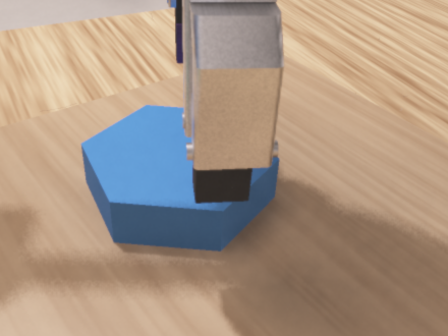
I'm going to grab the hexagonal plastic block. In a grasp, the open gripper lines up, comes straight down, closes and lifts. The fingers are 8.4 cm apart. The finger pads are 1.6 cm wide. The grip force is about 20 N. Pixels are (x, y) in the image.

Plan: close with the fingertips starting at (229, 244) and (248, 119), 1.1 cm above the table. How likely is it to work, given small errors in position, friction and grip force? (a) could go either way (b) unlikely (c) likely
c
